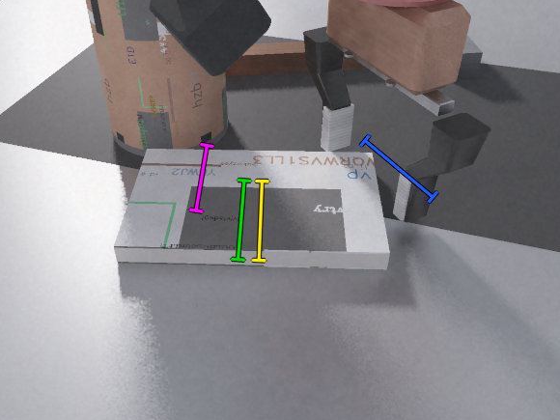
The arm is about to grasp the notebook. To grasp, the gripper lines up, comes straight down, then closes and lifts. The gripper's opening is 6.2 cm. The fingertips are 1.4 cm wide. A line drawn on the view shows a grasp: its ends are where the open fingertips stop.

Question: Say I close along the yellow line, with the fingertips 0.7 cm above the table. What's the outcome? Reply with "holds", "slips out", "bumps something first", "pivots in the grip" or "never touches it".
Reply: bumps something first
